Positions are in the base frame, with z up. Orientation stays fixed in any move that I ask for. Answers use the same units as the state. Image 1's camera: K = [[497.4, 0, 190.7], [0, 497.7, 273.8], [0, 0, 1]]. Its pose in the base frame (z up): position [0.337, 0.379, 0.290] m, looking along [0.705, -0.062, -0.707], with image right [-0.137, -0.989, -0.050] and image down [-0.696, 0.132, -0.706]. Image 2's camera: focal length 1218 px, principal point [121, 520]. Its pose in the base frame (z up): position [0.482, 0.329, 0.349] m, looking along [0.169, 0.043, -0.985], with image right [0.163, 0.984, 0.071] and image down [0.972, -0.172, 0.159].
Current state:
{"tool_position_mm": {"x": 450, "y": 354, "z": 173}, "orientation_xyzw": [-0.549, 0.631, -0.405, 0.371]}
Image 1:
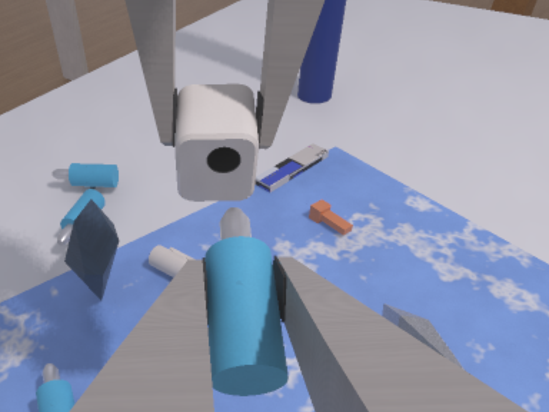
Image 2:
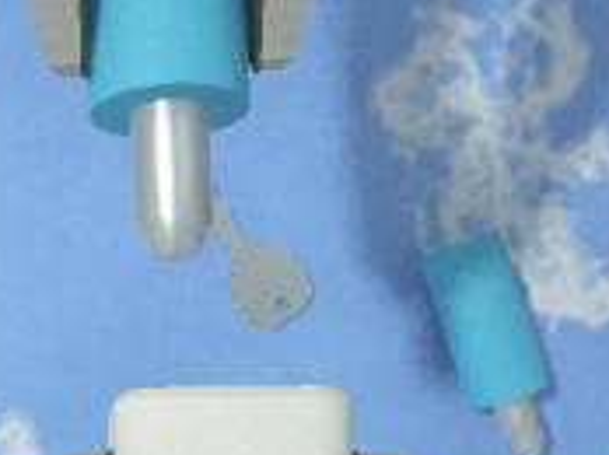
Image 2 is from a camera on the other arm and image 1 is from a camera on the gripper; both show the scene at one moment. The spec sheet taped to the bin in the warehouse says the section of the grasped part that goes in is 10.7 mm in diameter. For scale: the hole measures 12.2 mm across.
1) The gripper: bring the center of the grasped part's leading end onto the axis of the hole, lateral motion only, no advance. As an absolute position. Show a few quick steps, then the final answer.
Now at {"x": 450, "y": 354, "z": 173}
Move by {"x": -1, "y": 3, "z": 7}
x: 450 - 1 = 449
y: 354 + 3 = 357
z: 173 + 7 = 180
Final answer: {"x": 449, "y": 357, "z": 180}
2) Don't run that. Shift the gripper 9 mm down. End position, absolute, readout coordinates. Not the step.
{"x": 450, "y": 354, "z": 164}
